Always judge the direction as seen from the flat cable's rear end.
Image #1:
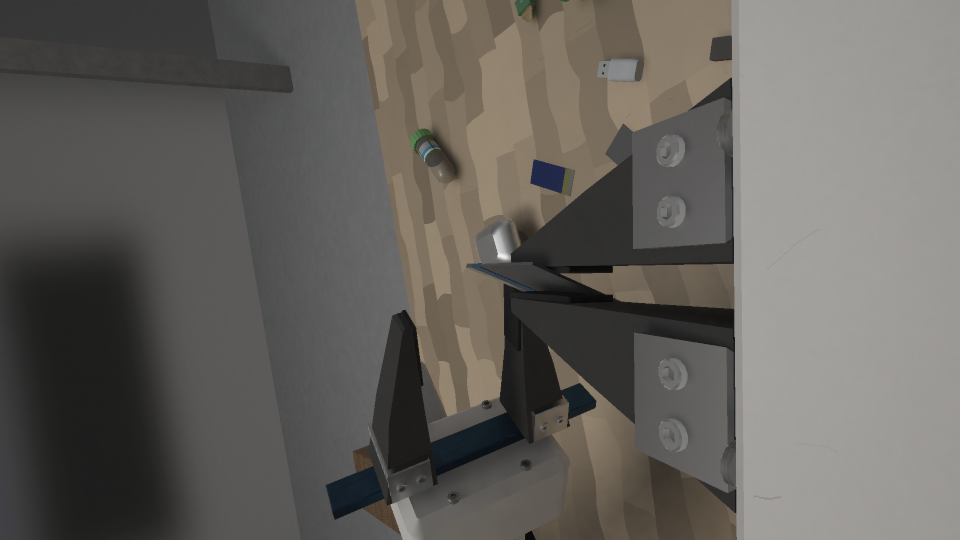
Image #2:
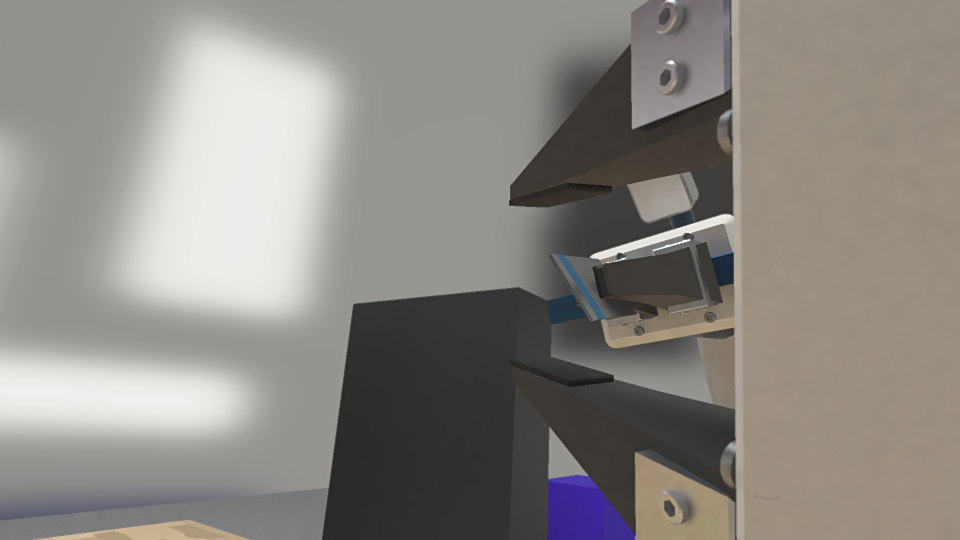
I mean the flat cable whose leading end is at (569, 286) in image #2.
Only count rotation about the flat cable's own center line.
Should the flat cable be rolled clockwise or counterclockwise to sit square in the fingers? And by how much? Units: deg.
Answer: 22° counterclockwise
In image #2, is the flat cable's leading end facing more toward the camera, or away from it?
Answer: Toward
